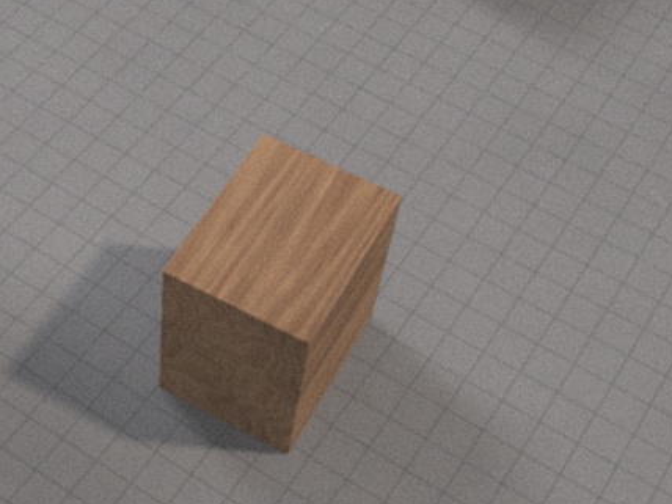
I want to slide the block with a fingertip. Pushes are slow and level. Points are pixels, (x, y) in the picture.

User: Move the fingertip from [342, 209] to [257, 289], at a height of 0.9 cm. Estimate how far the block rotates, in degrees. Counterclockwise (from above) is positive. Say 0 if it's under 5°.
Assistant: 19
